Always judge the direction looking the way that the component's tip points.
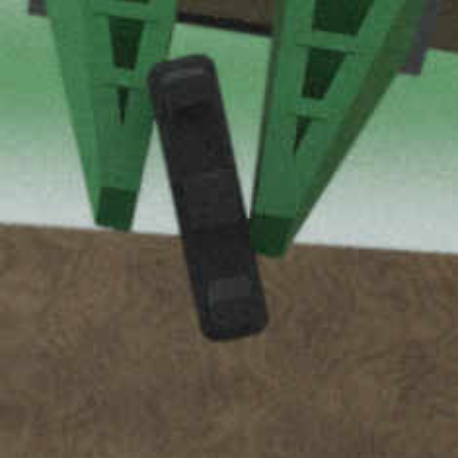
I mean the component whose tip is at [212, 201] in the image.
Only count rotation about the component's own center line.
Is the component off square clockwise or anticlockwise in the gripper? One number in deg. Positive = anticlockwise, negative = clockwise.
-23
